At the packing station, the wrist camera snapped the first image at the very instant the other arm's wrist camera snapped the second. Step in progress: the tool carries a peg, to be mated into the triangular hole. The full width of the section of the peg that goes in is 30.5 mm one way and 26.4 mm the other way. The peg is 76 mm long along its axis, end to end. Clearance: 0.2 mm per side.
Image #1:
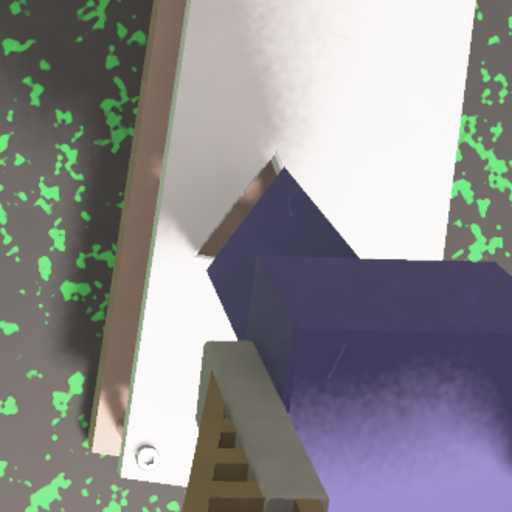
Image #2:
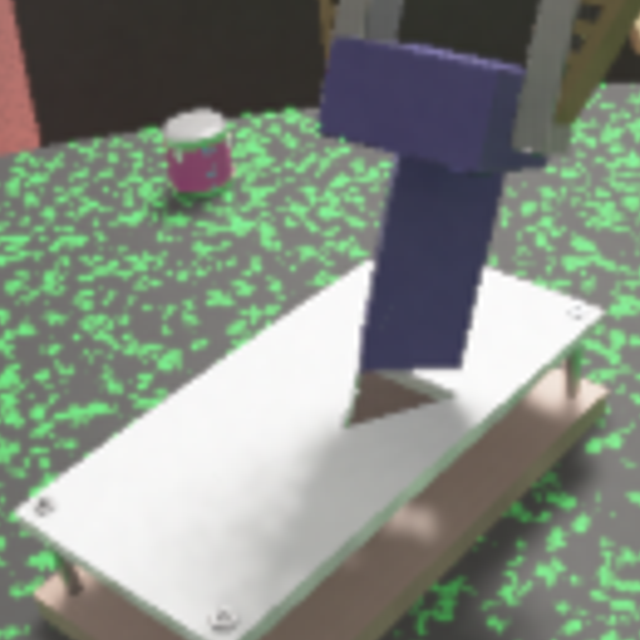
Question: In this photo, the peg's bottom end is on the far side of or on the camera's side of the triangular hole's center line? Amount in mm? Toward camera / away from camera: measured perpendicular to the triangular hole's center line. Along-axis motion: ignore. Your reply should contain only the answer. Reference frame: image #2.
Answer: 1 mm to the far side
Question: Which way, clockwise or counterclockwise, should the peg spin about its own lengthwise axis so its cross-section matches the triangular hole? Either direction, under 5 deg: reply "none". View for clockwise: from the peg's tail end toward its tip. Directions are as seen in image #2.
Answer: clockwise
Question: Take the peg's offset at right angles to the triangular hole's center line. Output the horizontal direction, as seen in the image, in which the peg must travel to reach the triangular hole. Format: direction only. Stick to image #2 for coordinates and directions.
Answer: left
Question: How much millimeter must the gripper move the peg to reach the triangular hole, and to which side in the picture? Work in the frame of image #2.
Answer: 2 mm to the left
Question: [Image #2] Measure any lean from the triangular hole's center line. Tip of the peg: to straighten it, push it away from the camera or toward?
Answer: Away
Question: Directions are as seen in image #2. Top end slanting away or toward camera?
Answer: away
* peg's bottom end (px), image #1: (274, 237)
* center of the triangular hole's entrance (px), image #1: (265, 227)
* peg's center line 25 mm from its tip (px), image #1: (308, 288)
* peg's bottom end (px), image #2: (392, 359)
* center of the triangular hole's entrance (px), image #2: (388, 390)
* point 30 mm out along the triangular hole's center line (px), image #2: (382, 289)
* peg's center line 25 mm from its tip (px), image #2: (412, 262)
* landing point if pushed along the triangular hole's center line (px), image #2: (394, 387)
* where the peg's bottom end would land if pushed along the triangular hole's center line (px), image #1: (262, 235)
